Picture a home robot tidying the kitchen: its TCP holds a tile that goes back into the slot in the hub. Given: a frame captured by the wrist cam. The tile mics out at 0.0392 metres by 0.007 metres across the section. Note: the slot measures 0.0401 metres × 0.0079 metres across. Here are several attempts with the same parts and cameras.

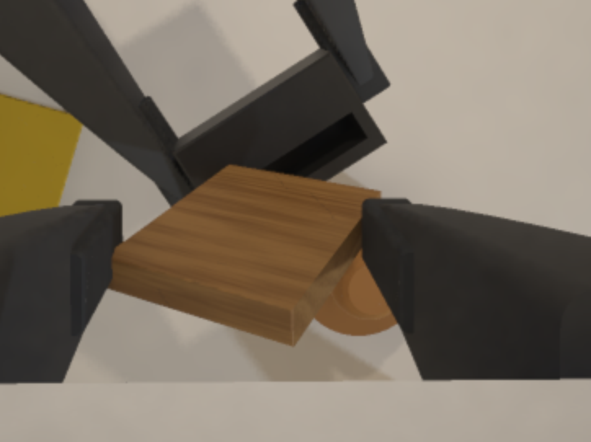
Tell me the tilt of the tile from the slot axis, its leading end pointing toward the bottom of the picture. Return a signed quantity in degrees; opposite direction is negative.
-10.3

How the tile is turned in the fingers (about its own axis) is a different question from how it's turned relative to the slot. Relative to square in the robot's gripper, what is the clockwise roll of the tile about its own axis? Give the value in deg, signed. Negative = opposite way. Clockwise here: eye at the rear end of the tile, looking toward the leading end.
-3.0

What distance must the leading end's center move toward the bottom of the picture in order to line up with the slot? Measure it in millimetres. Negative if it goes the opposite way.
-3.2

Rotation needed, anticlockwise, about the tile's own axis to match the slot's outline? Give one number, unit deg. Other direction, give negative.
+32.4

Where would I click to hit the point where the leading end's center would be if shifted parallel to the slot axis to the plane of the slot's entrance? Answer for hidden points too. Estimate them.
x=297, y=179

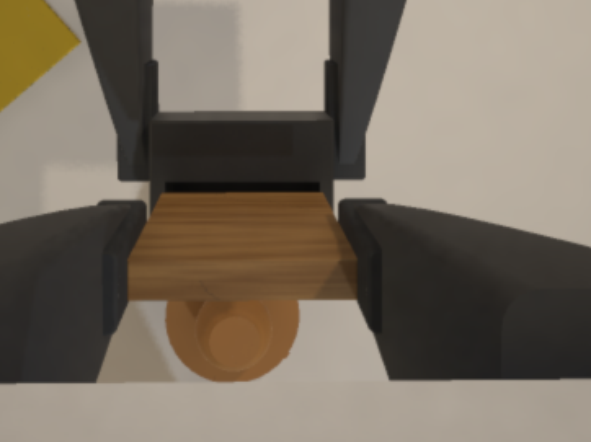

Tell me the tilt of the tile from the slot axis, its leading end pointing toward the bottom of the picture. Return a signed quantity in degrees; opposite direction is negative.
0.0

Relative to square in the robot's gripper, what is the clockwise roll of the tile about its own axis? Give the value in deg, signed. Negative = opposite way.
0.0

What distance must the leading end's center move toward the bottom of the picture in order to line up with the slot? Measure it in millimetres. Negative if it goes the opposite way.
0.0

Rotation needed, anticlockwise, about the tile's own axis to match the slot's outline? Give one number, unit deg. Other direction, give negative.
0.0

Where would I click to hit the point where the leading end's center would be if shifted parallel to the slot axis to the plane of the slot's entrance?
x=242, y=197

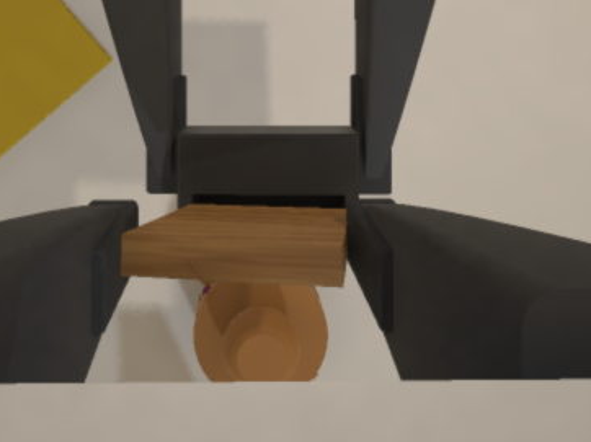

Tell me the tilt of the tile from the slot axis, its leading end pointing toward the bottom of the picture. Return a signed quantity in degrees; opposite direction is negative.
+6.0

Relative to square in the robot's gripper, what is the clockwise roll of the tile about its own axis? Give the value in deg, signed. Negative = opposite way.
+0.8

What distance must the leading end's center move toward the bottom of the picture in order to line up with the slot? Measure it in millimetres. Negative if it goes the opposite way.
+0.1

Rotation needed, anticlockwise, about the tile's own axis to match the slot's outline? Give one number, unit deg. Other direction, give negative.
0.0

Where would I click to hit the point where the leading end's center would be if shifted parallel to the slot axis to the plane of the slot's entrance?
x=268, y=209

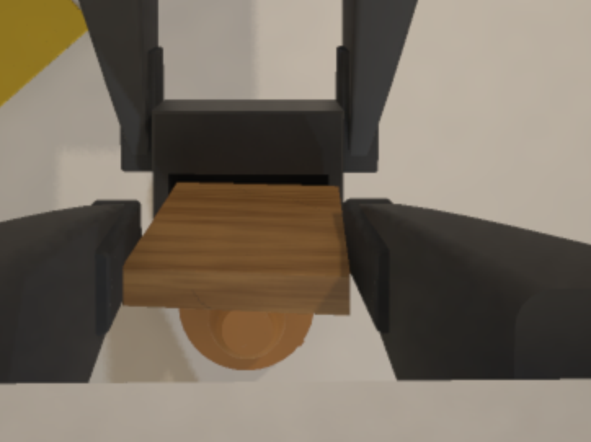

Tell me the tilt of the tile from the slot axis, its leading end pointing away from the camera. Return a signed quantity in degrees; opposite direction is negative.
-3.5

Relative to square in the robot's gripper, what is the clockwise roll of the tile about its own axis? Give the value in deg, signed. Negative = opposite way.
-0.3

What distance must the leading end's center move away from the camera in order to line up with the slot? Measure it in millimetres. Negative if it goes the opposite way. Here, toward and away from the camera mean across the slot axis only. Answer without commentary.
-0.8

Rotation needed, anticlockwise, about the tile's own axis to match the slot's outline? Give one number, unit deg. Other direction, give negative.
0.0

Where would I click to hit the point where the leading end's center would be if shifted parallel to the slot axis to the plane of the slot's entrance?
x=257, y=194

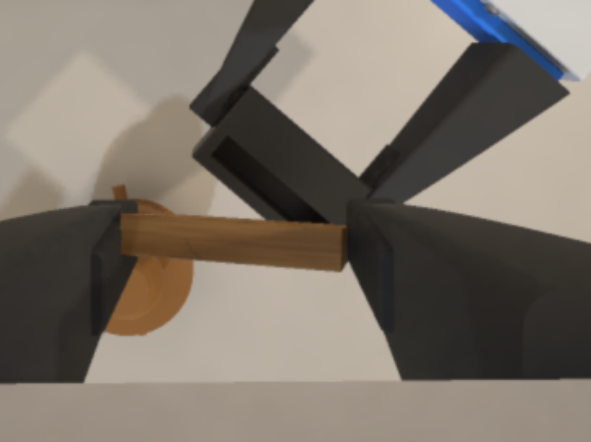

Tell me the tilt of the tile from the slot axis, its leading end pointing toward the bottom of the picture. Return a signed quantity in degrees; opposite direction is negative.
+12.7

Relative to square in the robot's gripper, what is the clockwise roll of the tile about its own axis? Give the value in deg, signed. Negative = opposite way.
+4.0

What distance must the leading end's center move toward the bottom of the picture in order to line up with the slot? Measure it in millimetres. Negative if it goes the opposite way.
-4.6

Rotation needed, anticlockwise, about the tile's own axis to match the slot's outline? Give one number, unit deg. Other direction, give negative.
-37.8

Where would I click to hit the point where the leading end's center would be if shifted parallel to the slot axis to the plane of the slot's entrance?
x=258, y=204

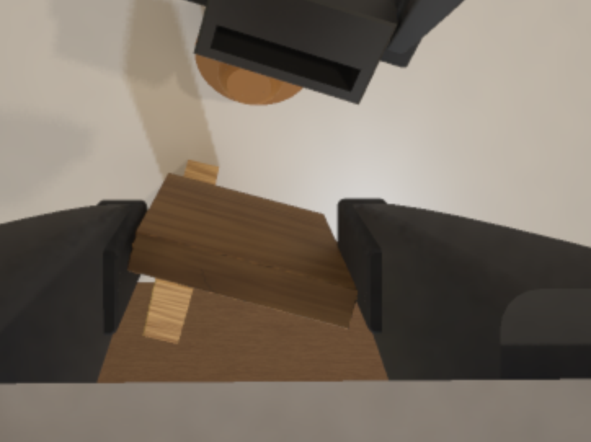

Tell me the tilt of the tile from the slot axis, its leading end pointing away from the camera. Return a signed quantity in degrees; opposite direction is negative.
+33.4

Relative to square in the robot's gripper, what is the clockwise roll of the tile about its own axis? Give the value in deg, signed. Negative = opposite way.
+15.3

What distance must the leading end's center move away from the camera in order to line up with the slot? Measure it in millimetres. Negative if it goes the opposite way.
-22.1

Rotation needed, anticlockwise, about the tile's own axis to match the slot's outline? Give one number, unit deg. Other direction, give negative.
-2.2

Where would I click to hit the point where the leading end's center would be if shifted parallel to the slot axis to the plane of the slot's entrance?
x=262, y=118

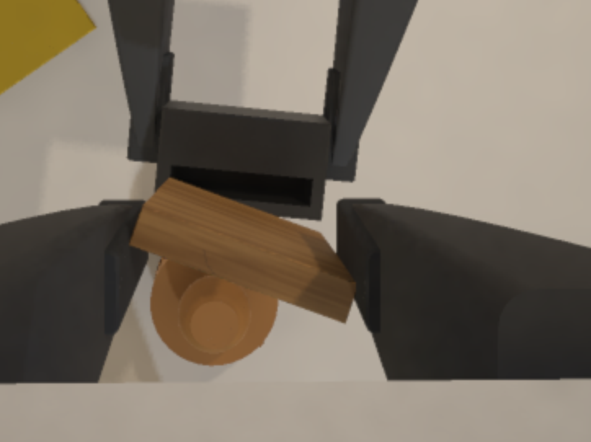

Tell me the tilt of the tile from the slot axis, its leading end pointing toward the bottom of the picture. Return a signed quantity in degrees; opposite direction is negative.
+6.6

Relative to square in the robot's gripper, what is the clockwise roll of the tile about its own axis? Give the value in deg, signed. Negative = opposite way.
+20.0

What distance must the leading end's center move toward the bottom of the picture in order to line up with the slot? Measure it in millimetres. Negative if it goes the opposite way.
-2.4

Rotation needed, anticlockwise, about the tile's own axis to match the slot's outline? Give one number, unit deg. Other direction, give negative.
+14.2

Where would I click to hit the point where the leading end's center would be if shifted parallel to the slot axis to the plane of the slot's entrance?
x=240, y=194

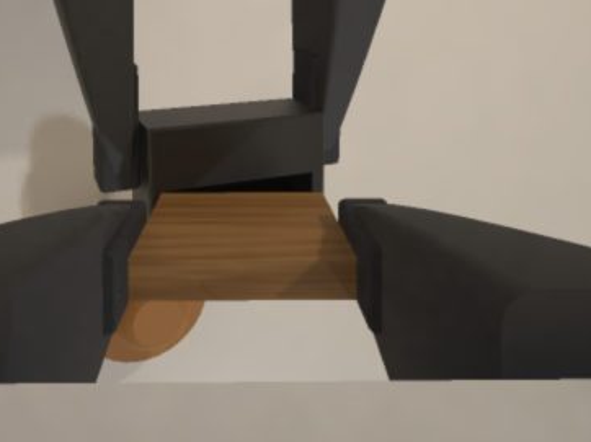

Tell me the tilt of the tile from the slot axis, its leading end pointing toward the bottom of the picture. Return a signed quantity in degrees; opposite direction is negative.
+5.3

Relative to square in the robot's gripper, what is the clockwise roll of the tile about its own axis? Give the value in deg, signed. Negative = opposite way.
0.0

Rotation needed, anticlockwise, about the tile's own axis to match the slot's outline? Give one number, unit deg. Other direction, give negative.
+1.3

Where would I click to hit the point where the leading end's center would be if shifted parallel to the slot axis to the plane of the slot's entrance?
x=232, y=197
